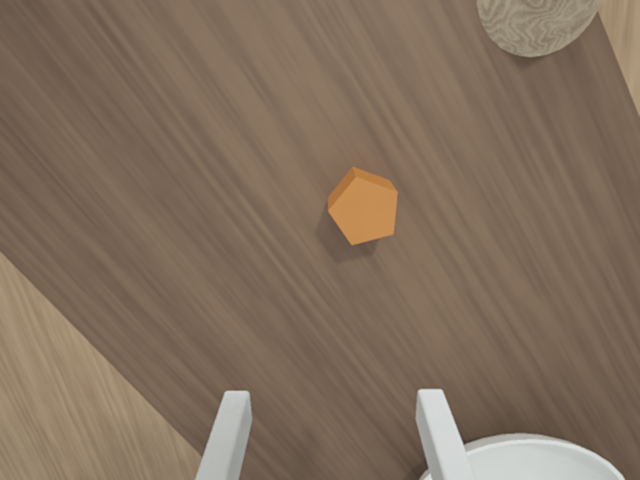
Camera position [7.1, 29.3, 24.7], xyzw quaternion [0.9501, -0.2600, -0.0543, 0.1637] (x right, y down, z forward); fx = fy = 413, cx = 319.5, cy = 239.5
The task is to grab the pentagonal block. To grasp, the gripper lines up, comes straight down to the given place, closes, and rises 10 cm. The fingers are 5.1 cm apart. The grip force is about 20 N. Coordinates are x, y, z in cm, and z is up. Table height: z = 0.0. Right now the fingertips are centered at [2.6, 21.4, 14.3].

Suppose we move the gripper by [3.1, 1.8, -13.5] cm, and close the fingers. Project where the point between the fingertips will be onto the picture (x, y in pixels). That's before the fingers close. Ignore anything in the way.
[360, 199]

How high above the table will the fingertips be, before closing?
0.9 cm

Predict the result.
It's held firmly, and lifts cleanly.
